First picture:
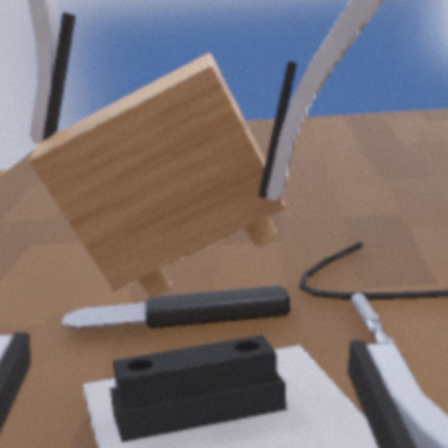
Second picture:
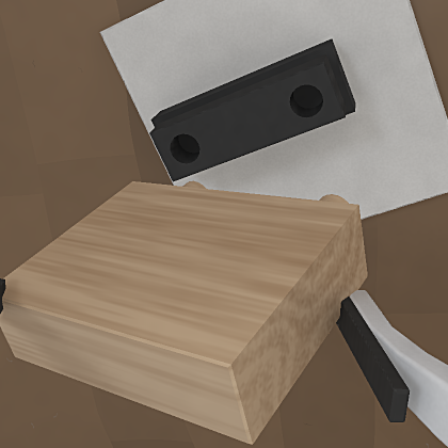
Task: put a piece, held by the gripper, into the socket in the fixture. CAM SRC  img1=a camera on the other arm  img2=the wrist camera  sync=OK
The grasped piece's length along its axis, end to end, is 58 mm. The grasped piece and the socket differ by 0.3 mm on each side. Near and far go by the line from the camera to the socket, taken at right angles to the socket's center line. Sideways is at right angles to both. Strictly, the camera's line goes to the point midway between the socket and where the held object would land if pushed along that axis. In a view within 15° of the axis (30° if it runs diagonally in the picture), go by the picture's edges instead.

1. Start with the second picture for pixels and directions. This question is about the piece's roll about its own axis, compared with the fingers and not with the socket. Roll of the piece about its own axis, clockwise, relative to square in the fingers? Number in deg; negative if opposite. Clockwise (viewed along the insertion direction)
-19.3

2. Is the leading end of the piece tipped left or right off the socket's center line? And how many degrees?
15.7 deg right

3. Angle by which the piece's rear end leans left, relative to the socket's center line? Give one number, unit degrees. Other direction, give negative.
15.7

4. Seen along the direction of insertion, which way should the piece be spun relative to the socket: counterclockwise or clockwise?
It should be spun counterclockwise.

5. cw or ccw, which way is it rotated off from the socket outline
cw

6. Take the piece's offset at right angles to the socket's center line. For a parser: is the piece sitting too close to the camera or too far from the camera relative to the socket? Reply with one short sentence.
It is too far from the camera.

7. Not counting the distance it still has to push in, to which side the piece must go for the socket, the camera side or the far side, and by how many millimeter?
To the camera side, 3 mm.

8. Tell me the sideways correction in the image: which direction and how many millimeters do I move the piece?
Left, 13 mm

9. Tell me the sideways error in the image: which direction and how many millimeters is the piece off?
Right, 13 mm

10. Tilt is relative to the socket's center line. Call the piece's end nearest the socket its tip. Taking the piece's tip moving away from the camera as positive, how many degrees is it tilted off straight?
-18.9°

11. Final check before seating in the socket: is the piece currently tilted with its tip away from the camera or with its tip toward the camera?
It is tilted with its tip 18.9° toward the camera.
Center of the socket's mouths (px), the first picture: (194, 355)
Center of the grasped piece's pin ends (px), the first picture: (212, 265)
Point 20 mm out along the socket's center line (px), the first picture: (189, 301)
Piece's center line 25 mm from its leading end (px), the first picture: (174, 200)
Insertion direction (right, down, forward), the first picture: [0.06, 0.94, 0.33]
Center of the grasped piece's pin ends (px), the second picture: (262, 201)
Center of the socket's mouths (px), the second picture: (243, 126)
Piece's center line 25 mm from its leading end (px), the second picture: (204, 259)
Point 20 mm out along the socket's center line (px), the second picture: (230, 147)
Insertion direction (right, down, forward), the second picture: [0.21, -0.42, 0.88]
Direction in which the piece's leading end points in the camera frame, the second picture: [0.55, -0.52, 0.65]
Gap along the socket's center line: 35 mm
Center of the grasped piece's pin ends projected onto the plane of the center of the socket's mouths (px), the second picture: (278, 155)
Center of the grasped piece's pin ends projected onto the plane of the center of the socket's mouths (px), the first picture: (220, 366)
